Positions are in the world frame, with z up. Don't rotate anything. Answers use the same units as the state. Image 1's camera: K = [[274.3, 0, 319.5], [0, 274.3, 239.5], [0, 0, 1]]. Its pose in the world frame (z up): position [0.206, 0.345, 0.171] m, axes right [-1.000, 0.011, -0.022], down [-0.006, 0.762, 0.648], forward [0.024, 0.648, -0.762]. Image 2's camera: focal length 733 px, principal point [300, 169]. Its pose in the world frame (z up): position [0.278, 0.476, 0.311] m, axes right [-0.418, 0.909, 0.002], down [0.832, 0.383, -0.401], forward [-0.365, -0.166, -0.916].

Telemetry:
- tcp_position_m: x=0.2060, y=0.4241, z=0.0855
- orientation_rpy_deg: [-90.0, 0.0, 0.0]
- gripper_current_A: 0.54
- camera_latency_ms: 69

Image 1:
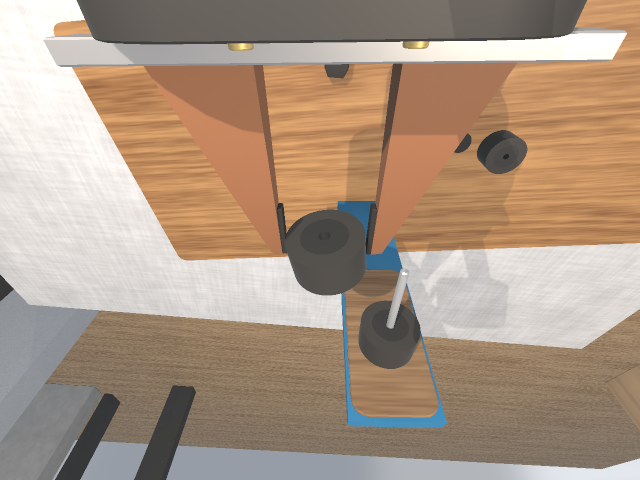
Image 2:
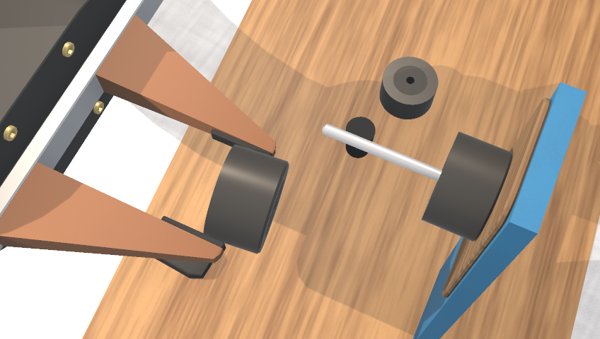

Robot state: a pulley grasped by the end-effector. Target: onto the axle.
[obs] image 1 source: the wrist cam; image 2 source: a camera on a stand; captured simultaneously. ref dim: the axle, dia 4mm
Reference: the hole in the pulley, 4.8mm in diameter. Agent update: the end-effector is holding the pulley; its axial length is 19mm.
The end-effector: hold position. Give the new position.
x=0.2060, y=0.4241, z=0.0855
